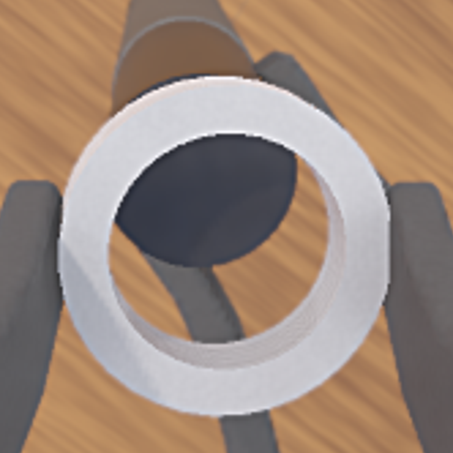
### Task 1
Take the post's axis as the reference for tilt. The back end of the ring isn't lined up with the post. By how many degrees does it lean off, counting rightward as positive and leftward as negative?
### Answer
+4°
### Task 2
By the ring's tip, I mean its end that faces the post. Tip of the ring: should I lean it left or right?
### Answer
Right.
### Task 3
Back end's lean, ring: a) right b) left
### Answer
a
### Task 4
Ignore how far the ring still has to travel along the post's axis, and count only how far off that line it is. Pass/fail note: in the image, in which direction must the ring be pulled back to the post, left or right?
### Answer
Left
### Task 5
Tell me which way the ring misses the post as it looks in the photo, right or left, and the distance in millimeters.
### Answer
Right, 1.8 millimeters
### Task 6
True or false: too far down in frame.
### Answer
True
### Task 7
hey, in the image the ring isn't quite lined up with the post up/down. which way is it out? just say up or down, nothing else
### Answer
down
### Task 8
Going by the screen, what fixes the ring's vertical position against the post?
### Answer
Bring it higher
